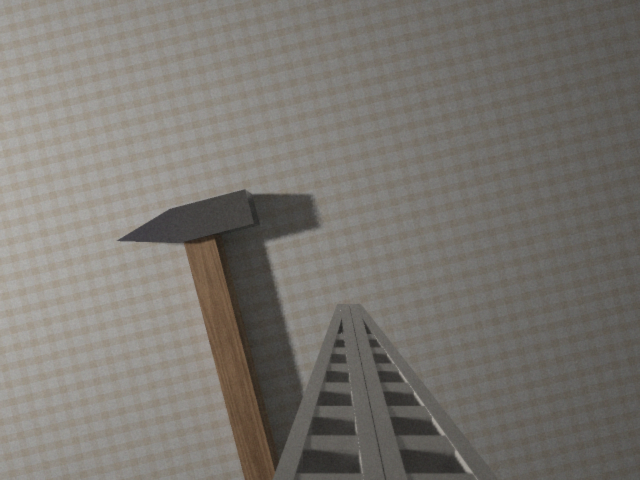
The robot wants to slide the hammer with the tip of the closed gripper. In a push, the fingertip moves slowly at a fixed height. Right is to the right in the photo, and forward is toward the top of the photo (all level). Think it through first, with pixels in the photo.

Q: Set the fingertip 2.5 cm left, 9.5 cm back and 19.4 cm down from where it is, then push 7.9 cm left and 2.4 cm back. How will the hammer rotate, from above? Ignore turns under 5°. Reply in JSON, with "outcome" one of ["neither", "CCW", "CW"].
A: Center of mass: [205, 236]
Path: [306, 371] to [220, 398]
Looking along the push, its line passes 14.7 cm left of the center of mass.
Pushing on the left turns it clockwise.
Answer: {"outcome": "CW"}
